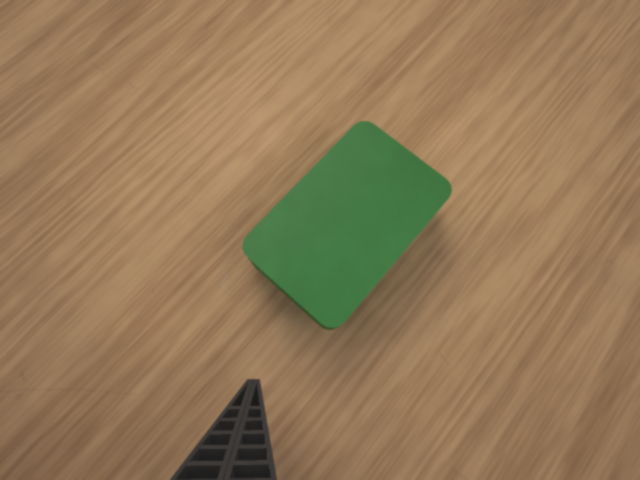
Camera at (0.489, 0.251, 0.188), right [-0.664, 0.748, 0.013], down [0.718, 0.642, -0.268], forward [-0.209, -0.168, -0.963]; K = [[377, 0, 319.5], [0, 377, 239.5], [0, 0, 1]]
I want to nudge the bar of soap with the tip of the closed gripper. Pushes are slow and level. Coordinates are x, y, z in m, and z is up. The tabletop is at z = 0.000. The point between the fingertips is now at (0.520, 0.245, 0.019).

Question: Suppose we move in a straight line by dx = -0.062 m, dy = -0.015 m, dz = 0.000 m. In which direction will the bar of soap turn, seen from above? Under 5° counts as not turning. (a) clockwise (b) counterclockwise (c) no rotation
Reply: c
